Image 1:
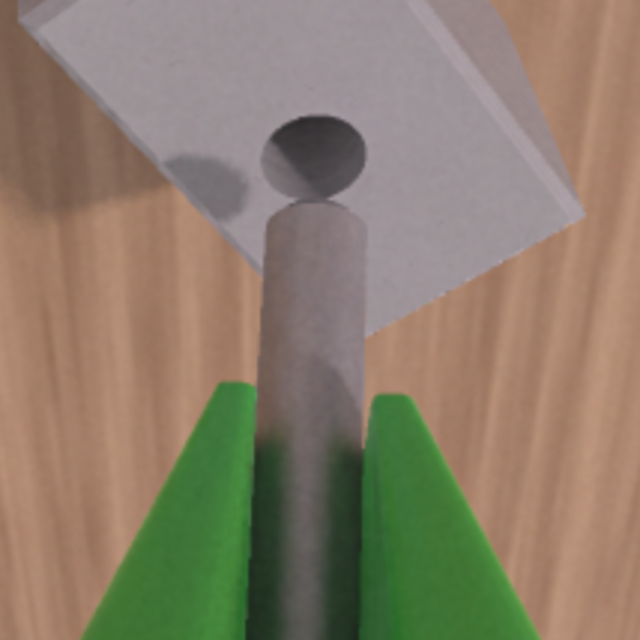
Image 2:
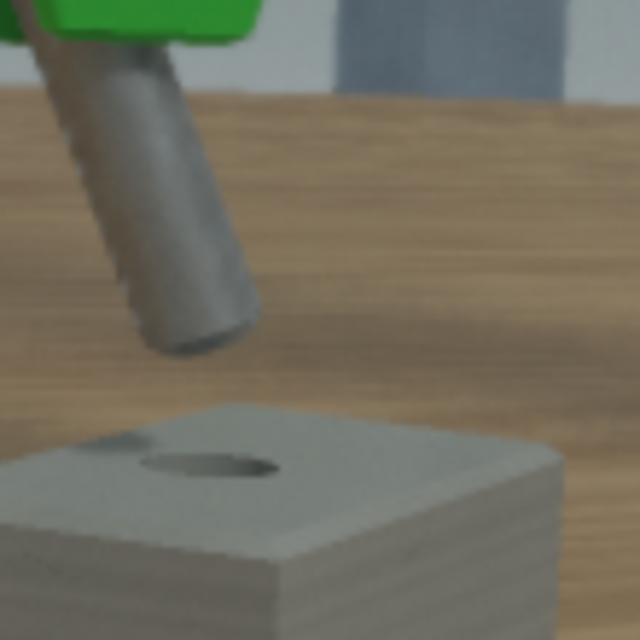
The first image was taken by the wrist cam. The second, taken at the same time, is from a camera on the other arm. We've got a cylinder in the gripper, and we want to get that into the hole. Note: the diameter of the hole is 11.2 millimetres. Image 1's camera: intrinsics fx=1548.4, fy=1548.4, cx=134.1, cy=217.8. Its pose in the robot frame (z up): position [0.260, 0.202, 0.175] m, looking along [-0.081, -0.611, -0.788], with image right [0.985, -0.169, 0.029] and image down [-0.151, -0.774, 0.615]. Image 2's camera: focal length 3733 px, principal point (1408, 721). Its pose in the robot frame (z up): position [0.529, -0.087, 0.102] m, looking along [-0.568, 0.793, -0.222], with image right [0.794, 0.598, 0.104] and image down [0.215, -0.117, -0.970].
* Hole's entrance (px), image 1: (313, 158)
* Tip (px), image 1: (316, 216)
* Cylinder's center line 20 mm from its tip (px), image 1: (309, 397)
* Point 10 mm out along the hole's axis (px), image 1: (325, 216)
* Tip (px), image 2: (210, 344)
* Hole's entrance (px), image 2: (209, 465)
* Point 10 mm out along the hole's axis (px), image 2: (213, 347)
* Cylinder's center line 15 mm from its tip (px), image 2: (145, 173)
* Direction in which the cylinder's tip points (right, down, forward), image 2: [0.24, 0.90, 0.36]
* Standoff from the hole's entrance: 10.1 mm
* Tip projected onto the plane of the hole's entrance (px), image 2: (206, 463)
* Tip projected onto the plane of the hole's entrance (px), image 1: (305, 157)
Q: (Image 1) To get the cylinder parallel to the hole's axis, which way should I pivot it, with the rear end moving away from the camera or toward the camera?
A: Toward
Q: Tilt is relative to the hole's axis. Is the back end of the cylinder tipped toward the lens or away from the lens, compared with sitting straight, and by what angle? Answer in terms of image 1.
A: Away from the lens, 18°
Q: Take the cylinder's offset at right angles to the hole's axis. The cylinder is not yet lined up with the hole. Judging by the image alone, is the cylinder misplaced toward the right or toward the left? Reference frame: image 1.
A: Toward the left
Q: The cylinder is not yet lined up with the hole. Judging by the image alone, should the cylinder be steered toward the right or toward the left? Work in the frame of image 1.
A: Toward the right
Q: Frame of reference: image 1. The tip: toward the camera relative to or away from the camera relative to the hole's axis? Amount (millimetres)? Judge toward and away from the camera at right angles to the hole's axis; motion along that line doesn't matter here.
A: 0.3 mm toward
